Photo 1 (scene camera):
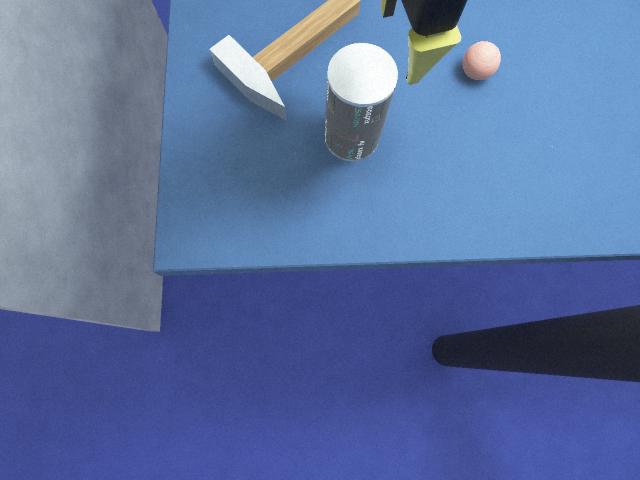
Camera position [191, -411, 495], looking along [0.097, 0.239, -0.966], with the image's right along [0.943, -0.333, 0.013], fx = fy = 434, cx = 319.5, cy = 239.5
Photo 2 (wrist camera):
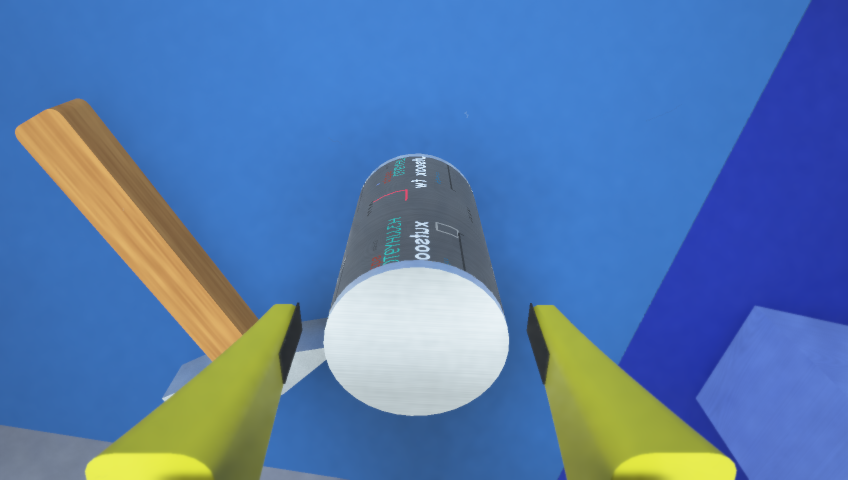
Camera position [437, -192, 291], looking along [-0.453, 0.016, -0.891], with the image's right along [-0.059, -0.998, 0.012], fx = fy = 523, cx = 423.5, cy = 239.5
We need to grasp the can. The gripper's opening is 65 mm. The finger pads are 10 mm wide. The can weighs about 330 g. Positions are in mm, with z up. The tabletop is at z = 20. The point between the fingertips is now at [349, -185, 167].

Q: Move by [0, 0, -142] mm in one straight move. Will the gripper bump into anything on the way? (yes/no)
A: yes

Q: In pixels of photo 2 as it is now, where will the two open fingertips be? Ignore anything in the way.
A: [354, 159] and [477, 160]
